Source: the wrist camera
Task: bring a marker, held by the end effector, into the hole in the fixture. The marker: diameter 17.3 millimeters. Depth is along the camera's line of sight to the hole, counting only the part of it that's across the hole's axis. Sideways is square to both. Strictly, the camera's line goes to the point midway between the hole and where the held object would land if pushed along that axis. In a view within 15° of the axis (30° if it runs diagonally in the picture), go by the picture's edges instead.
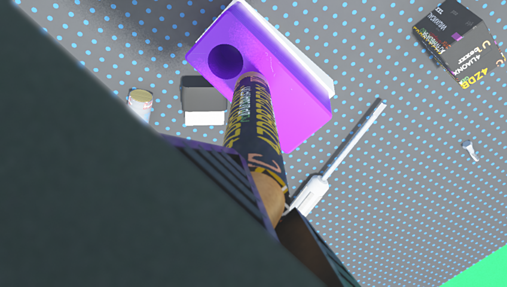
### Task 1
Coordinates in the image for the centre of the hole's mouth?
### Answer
(225, 61)
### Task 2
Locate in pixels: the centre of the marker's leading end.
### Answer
(251, 88)
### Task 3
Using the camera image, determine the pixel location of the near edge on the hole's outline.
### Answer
(233, 46)
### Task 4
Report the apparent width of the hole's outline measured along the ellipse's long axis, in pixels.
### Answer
37 px
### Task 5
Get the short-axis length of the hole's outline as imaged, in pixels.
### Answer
34 px
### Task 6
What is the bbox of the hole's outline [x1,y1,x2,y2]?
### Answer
[207, 43, 243, 79]
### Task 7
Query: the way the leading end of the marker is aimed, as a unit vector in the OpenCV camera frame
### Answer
[0.00, -0.32, 0.95]
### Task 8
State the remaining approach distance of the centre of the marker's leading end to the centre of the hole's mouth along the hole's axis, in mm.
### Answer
1 mm
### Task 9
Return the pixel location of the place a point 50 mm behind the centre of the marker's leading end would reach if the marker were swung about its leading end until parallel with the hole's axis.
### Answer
(236, 129)
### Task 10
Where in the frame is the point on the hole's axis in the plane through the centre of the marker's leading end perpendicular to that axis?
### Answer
(224, 62)
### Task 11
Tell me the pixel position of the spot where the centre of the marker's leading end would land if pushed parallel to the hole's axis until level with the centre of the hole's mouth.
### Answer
(252, 87)
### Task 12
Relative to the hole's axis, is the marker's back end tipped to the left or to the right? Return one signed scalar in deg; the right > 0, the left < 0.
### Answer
+3
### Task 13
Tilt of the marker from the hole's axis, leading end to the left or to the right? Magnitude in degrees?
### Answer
Left, 3°
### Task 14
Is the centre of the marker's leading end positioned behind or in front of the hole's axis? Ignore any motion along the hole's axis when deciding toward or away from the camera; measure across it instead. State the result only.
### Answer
Behind
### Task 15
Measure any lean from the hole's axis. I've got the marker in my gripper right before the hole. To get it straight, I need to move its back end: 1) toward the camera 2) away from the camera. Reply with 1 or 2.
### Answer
2
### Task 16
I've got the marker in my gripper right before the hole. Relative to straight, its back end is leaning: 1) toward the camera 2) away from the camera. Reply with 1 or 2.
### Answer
1
